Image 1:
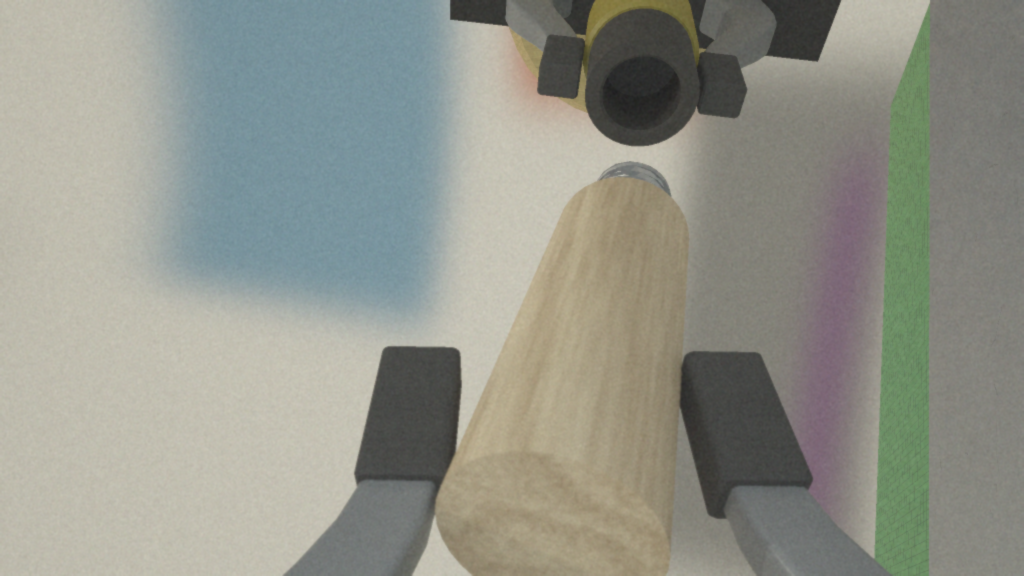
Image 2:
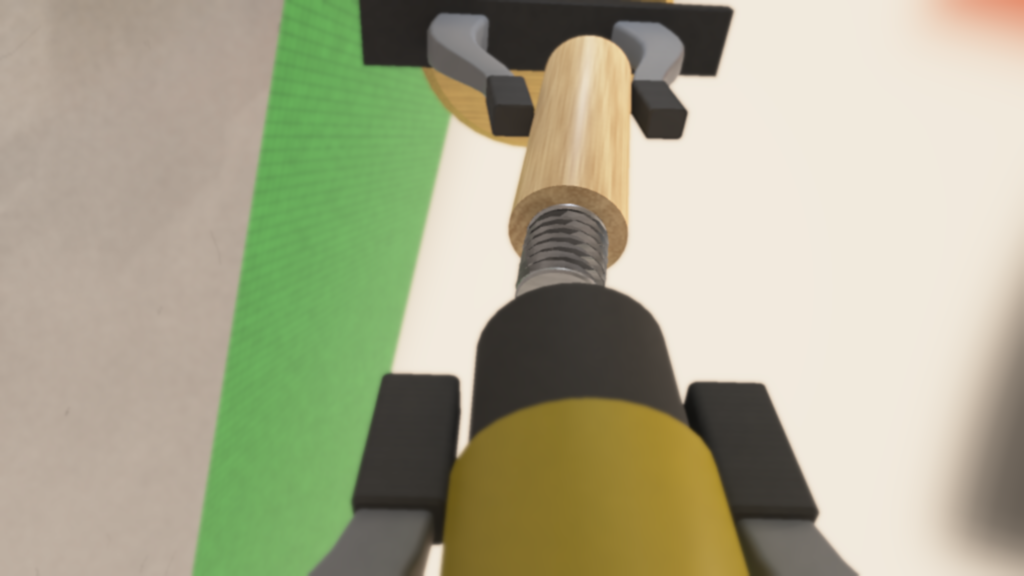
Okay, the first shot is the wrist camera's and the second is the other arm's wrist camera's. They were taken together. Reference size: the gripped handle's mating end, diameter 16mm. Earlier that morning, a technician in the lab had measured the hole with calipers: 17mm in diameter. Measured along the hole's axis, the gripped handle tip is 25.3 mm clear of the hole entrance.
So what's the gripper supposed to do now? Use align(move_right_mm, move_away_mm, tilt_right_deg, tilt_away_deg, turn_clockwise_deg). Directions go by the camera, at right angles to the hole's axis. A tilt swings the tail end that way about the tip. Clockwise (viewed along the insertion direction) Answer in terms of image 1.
align(2.3, -9.9, 5, 10, 0)
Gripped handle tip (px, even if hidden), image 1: x=631, y=197
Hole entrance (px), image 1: x=641, y=95
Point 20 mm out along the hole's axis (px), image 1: x=642, y=139
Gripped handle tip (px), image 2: x=558, y=304
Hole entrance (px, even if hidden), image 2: x=570, y=360
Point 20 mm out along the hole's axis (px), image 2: x=562, y=272
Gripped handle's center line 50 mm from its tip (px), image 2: x=578, y=146
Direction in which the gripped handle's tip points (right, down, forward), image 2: [-0.14, 0.69, -0.71]
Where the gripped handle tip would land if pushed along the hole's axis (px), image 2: x=566, y=414
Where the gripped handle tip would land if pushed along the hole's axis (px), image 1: x=631, y=137
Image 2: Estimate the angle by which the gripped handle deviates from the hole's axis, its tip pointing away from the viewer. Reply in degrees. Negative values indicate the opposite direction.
8
